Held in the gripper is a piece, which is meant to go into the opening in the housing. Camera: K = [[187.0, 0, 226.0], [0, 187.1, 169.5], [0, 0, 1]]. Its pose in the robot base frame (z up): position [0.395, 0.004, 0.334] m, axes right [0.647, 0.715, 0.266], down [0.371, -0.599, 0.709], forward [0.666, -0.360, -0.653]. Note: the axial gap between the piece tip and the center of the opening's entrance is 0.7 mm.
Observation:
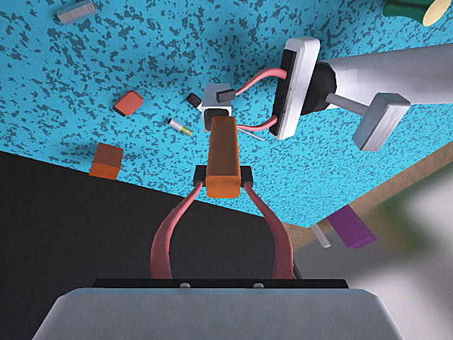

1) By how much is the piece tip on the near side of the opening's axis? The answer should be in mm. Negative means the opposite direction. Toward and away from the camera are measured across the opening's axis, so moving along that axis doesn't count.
-9

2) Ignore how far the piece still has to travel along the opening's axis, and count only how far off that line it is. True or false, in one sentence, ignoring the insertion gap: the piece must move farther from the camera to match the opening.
False, it must not move farther from the camera.

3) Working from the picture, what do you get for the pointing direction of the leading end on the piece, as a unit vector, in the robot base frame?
[0.22, 0.15, -0.96]

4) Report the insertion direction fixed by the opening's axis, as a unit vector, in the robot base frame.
[0.22, 0.15, -0.96]

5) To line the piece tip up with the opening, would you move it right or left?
Left

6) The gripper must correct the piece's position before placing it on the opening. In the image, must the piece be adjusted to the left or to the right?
To the left

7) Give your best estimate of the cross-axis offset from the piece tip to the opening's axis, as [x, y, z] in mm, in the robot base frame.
[-12.5, -0.1, -2.9]
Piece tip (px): (223, 127)
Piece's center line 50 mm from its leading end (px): (223, 151)
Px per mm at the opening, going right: 0.8
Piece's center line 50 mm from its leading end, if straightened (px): (223, 151)
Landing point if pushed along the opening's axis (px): (223, 126)
